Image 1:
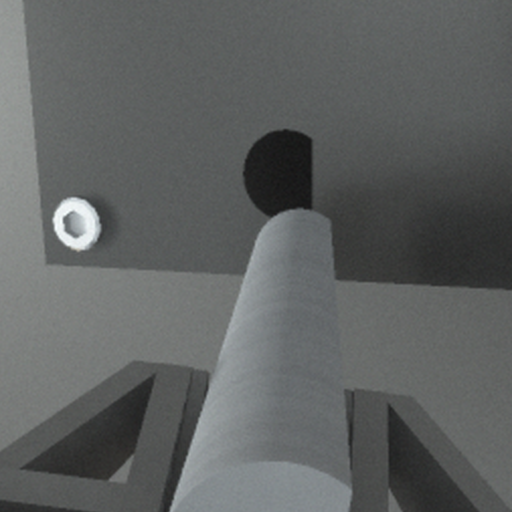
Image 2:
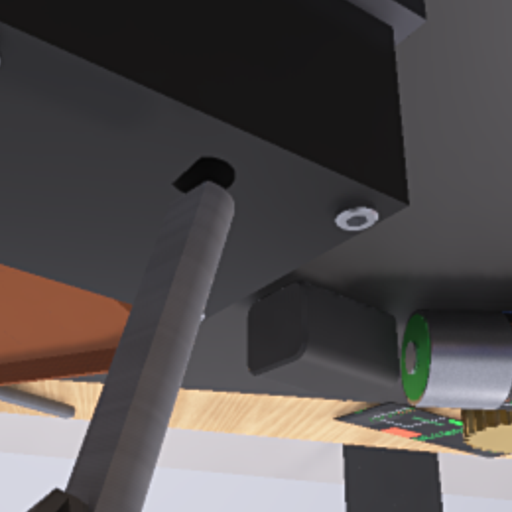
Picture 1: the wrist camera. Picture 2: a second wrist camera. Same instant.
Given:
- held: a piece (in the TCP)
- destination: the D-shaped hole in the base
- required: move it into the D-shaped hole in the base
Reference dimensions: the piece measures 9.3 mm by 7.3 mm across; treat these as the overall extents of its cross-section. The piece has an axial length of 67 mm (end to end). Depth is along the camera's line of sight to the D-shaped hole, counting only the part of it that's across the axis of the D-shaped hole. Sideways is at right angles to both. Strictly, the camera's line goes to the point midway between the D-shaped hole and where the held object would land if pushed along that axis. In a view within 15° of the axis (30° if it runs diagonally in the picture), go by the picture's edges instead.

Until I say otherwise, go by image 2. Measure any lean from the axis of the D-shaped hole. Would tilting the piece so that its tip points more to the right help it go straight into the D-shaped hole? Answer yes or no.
no

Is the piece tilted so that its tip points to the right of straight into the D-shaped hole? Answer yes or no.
yes

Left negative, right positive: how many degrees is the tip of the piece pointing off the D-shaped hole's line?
13°

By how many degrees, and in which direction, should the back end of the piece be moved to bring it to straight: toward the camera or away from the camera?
8°, away from the camera

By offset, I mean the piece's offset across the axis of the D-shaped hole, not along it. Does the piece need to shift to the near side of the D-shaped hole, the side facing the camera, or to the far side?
far

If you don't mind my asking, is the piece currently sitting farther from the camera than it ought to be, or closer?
closer

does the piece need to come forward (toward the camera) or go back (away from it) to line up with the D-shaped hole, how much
back, 8.0 mm

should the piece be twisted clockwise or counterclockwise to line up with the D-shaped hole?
counterclockwise
